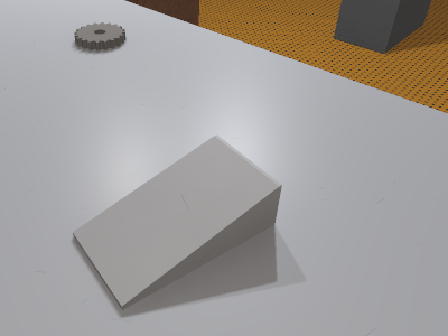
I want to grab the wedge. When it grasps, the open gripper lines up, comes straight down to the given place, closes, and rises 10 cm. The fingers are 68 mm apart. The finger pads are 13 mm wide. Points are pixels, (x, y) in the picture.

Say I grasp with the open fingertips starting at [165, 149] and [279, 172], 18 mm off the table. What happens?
A finger catches its edge, and pushes it aside.
